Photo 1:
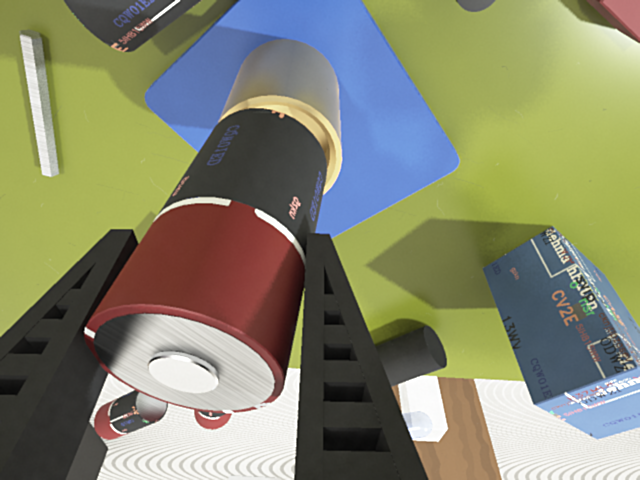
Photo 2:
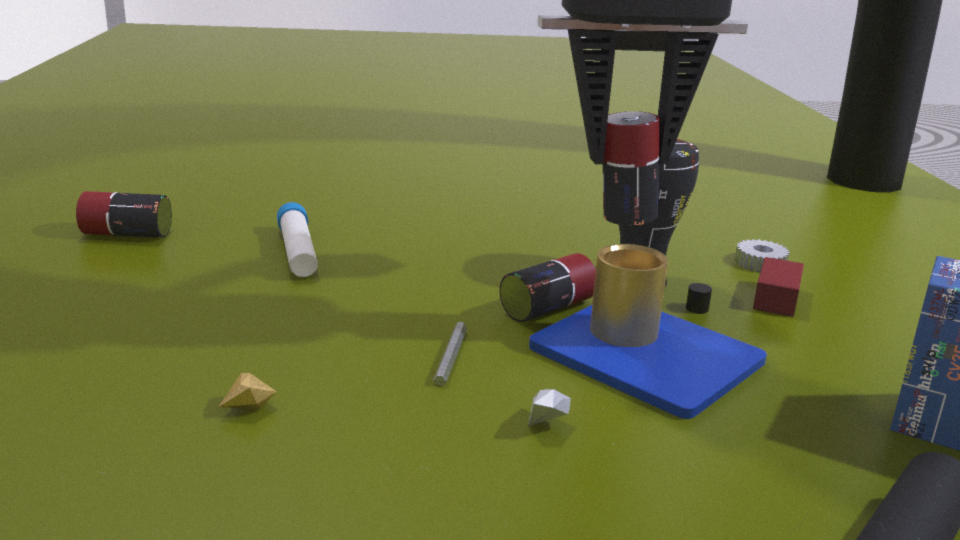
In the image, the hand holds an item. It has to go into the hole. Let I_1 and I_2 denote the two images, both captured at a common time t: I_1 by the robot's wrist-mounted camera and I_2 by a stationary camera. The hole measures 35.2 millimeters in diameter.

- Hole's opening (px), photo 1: [277, 158]
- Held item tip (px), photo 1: [267, 164]
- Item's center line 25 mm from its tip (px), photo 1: [242, 225]
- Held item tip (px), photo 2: [630, 215]
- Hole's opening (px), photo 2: [632, 257]
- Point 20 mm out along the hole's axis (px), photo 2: [636, 226]
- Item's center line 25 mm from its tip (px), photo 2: [630, 176]
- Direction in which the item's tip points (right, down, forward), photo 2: [0.07, 0.91, 0.41]
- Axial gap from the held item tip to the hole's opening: 22.3 mm
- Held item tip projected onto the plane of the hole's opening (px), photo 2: [626, 249]
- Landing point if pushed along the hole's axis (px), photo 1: [274, 125]
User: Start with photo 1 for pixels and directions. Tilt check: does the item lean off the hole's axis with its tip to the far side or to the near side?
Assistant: Near side
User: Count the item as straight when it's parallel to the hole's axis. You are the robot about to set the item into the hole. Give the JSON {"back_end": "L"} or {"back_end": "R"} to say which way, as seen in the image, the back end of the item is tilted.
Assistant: {"back_end": "L"}
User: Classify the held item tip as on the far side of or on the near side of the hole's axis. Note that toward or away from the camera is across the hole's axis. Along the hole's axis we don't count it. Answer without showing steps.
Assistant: Near side
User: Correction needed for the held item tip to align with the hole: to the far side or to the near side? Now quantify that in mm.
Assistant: Far side, 11.6 mm
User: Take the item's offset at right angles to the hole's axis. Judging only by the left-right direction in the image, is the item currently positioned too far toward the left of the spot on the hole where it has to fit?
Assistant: Yes
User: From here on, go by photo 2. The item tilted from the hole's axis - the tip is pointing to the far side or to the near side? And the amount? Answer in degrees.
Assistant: Far side, 2°
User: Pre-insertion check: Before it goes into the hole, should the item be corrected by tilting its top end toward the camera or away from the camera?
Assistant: Its top end should be tilted 2° away from the camera.
